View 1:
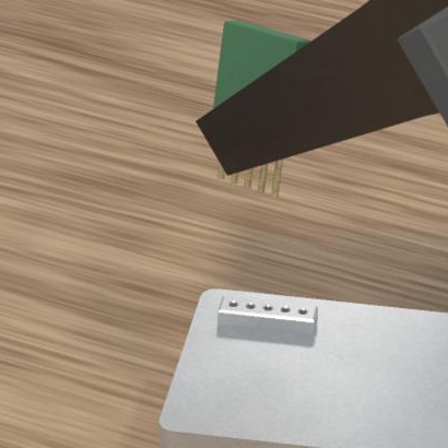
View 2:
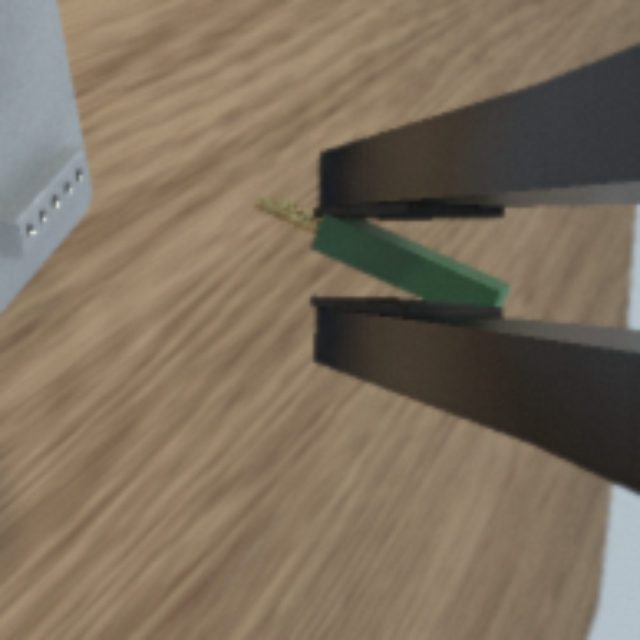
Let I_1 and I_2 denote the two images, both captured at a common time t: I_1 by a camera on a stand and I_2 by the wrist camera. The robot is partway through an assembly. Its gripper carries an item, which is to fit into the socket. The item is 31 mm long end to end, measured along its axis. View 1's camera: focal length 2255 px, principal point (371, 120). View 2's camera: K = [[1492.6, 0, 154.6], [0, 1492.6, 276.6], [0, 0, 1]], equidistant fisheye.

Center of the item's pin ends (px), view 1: (247, 187)
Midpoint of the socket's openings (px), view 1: (268, 307)
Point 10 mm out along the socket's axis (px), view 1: (268, 266)
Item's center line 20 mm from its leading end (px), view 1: (260, 86)
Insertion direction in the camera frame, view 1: [-0.04, 0.86, 0.51]
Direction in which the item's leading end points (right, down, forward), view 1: [-0.14, 0.97, 0.21]
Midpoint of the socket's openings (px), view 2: (55, 201)
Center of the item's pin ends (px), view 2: (269, 203)
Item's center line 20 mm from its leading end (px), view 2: (417, 268)
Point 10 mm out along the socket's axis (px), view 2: (125, 208)
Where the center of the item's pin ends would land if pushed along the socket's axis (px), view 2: (70, 183)
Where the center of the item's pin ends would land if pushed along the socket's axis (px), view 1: (245, 305)
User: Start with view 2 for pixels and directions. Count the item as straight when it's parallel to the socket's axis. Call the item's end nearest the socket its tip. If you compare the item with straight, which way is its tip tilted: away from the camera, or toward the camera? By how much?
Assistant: Toward the camera, 8 degrees
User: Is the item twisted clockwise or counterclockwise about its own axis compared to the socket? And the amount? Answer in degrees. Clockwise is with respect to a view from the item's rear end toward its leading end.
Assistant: 33° clockwise
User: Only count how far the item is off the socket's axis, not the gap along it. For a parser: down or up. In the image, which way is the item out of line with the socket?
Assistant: up
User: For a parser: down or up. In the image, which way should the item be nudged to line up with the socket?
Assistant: down
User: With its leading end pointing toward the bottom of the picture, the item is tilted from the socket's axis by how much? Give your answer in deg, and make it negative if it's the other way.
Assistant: -18
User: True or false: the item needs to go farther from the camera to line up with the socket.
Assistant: False
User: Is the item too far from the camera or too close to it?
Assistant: Too far from the camera, by 3.7 mm.
